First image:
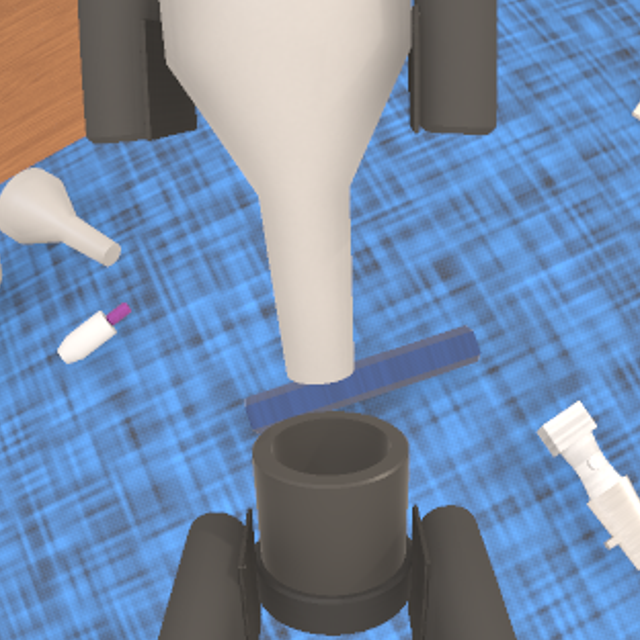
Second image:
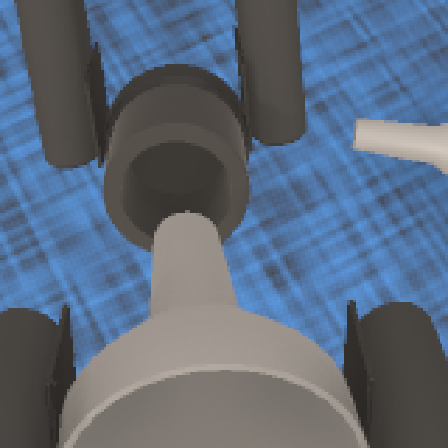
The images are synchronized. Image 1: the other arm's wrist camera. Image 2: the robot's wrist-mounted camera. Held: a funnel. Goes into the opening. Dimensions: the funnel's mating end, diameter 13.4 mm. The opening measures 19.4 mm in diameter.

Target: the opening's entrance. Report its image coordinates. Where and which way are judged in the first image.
(330, 444)
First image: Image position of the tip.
(320, 370)
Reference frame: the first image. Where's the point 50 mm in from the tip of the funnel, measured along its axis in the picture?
(290, 49)
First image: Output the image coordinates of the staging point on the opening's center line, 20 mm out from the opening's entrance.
(327, 328)
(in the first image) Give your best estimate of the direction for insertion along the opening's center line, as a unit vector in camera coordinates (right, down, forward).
[0.04, 0.90, 0.43]
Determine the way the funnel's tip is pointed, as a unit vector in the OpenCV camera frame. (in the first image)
[0.09, 0.90, 0.42]
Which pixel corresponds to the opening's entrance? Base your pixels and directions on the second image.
(176, 193)
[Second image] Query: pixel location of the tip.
(186, 241)
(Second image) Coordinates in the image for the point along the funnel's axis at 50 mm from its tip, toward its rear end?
(208, 435)
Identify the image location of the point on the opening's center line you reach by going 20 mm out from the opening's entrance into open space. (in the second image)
(175, 248)
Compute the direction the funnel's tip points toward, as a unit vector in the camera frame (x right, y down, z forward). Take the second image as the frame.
[-0.03, -0.37, 0.93]
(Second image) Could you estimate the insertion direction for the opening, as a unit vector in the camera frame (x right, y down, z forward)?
[0.01, -0.37, 0.93]
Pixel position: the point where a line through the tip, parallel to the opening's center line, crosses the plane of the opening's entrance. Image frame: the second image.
(186, 210)
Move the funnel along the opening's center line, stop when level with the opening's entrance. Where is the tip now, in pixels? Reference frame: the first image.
(322, 434)
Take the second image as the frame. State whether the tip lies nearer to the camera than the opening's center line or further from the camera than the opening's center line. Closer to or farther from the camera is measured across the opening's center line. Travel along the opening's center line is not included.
further
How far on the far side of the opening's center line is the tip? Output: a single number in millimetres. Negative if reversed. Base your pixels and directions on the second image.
3.3
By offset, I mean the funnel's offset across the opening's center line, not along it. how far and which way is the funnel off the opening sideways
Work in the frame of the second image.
1.7 mm right
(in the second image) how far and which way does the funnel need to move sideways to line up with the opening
1.7 mm left
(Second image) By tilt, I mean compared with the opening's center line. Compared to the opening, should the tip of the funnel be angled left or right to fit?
Right.
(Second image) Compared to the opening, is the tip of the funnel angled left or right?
Left.
